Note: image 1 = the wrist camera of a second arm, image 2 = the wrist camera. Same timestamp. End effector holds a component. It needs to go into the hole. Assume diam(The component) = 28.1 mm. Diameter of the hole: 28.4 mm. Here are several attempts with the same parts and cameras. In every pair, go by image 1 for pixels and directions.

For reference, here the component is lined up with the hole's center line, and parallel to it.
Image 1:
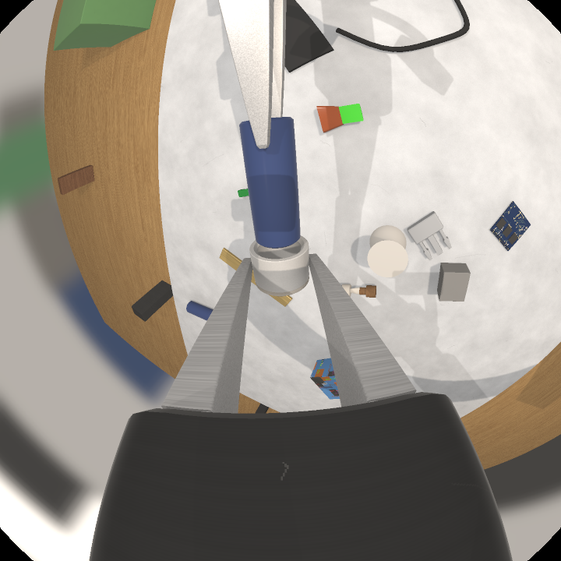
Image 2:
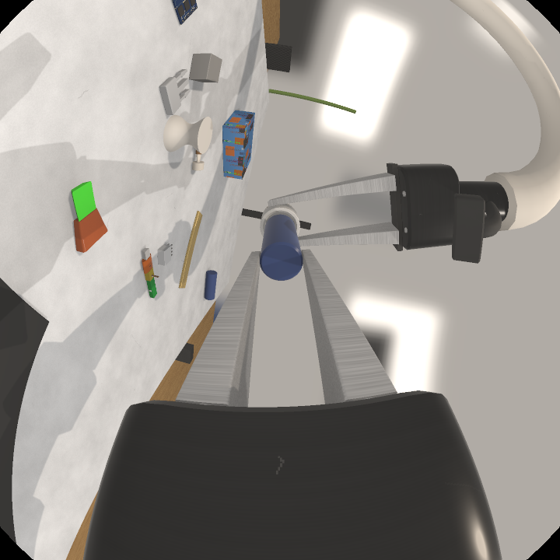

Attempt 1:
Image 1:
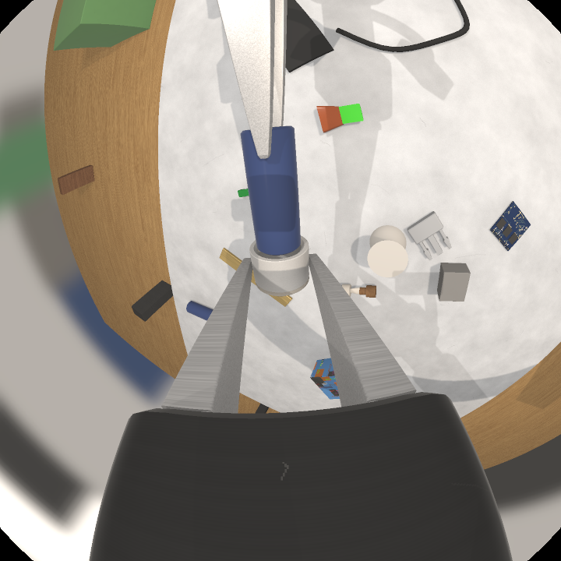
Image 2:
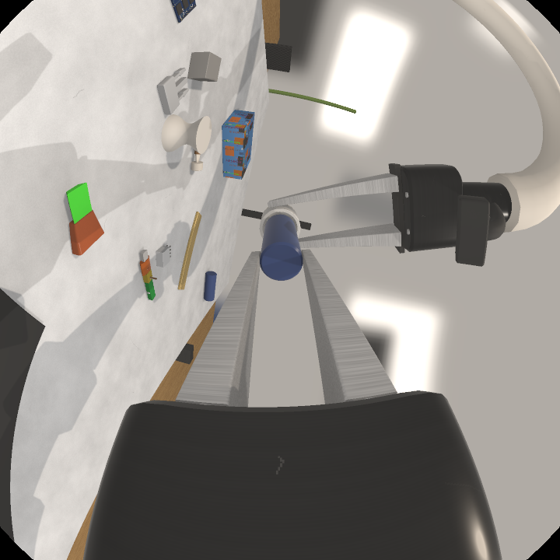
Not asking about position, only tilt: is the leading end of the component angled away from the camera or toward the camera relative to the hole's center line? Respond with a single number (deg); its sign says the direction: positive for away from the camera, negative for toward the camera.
0
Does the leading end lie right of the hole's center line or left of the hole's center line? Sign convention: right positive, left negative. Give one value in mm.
0.0
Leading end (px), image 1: (278, 244)
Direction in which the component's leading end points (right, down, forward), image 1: [0.08, 0.78, 0.62]
